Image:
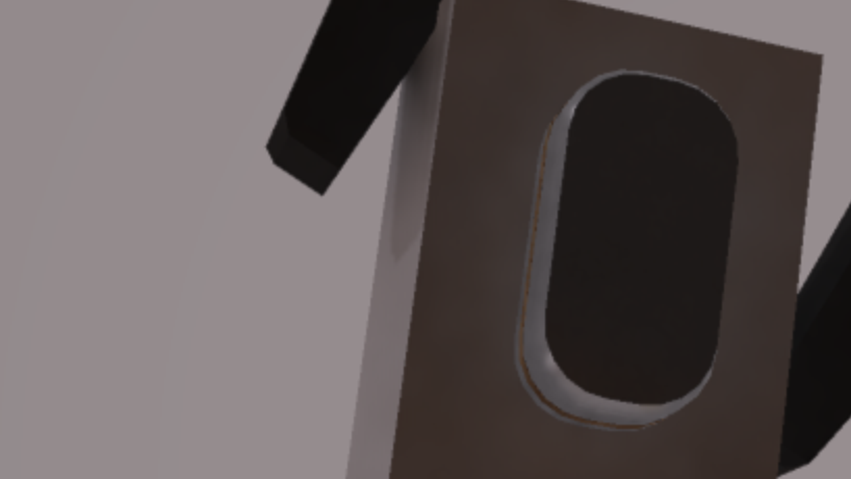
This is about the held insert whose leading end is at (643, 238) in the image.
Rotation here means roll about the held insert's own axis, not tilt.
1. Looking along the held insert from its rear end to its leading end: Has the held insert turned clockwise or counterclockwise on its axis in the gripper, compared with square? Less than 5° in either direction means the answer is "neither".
Clockwise
